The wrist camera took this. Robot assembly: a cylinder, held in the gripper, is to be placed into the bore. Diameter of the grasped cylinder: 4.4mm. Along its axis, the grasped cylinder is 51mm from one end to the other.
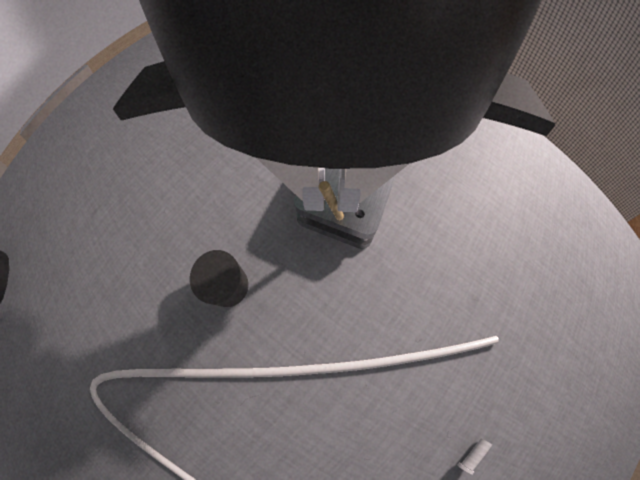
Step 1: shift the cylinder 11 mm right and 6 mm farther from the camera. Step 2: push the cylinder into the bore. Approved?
No. Swing the cylinder's rear end 7° right and 16° farther from the camera, pivoting on its tip. Then make that move, and slide it straight in.
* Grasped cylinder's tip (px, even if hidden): (339, 216)
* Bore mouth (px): (359, 213)
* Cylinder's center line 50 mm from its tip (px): (324, 186)
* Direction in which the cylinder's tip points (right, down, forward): [0.17, 0.15, 0.97]
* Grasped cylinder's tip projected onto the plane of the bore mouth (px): (339, 218)
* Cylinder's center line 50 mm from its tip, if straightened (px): (347, 158)
